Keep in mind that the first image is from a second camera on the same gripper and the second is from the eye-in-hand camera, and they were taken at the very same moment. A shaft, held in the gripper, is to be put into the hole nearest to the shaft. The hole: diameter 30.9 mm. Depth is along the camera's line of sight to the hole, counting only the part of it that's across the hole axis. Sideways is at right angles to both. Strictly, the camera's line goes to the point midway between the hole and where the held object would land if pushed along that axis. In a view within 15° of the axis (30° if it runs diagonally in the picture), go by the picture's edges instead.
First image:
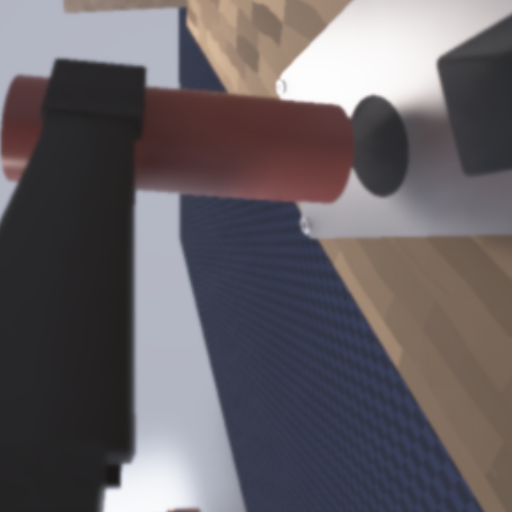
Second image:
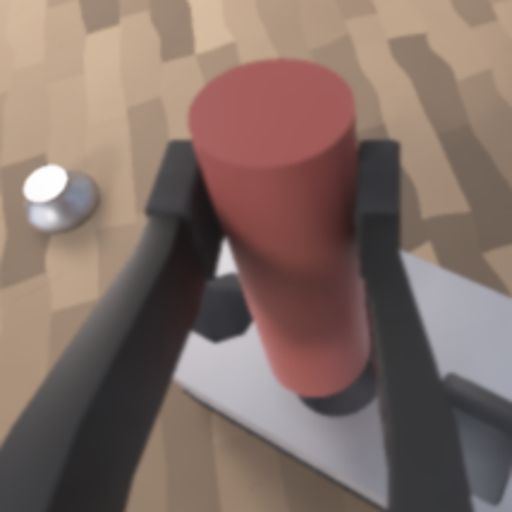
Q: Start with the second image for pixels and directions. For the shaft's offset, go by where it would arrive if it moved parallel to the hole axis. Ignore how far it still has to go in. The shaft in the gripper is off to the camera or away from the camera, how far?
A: Away from the camera, 4.0 mm.

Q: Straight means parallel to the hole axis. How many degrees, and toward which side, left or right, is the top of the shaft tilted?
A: 8 degrees, right

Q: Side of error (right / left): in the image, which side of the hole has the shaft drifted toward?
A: Left

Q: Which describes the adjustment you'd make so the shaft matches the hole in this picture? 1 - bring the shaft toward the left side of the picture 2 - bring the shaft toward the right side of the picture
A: 2

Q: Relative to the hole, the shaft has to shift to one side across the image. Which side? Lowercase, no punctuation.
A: right

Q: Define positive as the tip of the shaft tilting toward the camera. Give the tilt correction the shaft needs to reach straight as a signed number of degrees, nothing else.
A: -6

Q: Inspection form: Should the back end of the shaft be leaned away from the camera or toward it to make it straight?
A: The back end should be leaned 6° toward the camera.
